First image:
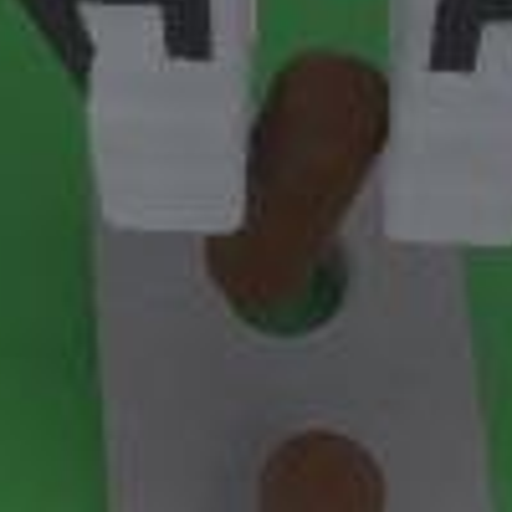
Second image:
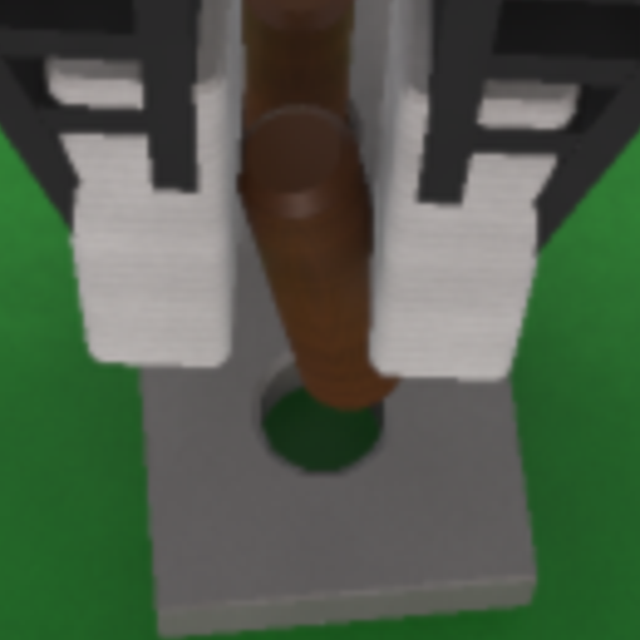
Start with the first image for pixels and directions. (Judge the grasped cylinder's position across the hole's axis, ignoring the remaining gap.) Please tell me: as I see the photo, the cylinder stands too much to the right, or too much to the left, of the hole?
Too much to the left
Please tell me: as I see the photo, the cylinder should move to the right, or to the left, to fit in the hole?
To the right
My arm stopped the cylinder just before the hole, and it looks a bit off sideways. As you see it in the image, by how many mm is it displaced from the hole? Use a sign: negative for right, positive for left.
+2.5 mm
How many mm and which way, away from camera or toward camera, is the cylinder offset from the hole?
1.3 mm toward the camera.
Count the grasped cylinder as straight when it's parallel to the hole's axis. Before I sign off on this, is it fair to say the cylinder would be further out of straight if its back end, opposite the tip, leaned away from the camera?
No
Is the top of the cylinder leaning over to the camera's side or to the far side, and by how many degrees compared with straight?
To the camera's side, 3 degrees.
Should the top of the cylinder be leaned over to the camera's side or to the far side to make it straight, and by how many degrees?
To the far side, 3 degrees.
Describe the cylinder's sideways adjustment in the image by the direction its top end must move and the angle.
Left, 10°
